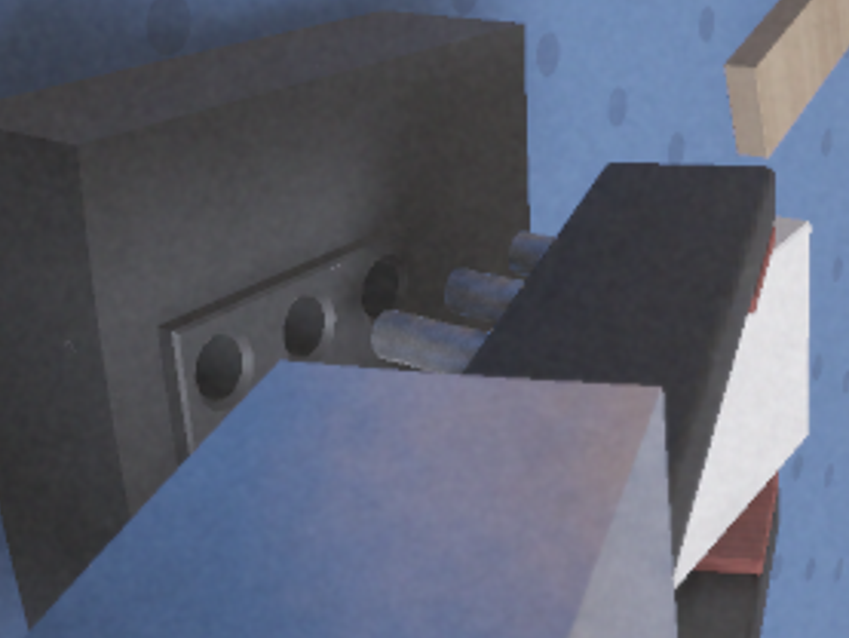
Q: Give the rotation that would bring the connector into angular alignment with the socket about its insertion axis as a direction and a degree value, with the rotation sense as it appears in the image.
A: clockwise 3 deg

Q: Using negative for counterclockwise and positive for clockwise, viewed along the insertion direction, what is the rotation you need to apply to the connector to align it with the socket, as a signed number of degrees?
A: +3°

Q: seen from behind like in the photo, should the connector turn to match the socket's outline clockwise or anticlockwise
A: clockwise

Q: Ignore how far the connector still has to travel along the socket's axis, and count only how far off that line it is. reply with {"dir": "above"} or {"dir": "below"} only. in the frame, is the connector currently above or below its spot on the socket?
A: {"dir": "above"}

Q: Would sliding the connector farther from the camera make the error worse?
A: Yes
